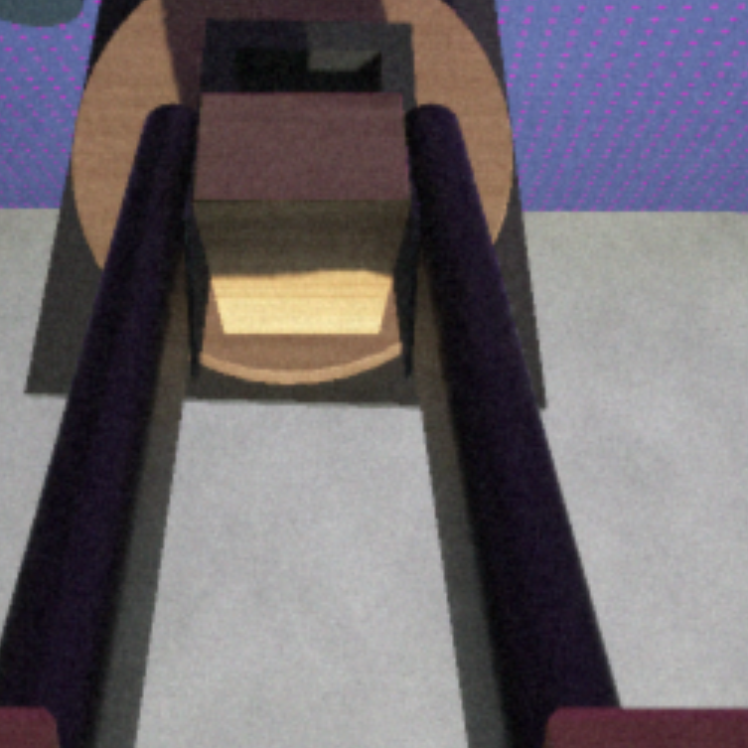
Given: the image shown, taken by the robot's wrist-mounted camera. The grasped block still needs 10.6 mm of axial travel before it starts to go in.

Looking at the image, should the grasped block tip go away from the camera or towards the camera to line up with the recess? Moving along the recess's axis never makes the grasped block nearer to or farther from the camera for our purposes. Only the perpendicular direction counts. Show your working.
Tip at (301, 289), recess at (307, 92)
Gap along the axis ≈ 10.6 mm
Pushed straight in, it lands at (302, 305)
Its miss has a component of 211.2 px towards the camera
Scale that way ≈ 5.48 px/mm
Offset = 211.2 / 5.48 = 38.5 mm
Answer: Away
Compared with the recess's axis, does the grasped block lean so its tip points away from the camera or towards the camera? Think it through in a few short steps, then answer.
If it were straight, the grasped block would be seen about 13° from end-on
It's seen about 16° from end-on
Its rear end leans 16 - 13 = 3° away from the camera, so its tip points towards the camera
Answer: Towards
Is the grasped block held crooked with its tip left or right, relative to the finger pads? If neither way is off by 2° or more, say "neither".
neither
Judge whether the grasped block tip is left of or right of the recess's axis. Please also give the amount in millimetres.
1.4 mm left
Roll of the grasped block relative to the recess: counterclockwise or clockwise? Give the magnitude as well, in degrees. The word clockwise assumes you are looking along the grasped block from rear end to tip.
2° counterclockwise
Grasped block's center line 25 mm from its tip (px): (301, 236)
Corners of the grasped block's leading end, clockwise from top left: (229, 248), (373, 248), (378, 334), (225, 334)
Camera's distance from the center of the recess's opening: 17.9 cm
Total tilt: 3°
